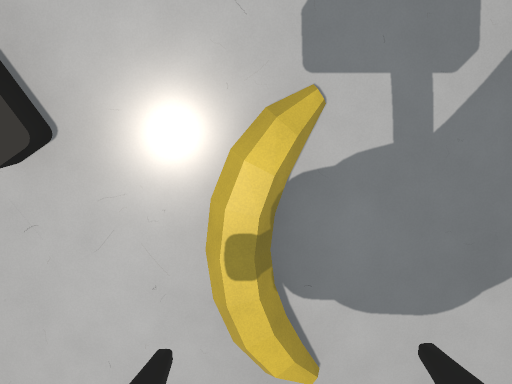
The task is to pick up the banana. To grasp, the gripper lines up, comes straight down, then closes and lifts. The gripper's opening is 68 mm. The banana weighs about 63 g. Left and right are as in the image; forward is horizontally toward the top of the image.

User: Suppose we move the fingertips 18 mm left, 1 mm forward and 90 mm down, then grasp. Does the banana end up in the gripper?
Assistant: Yes
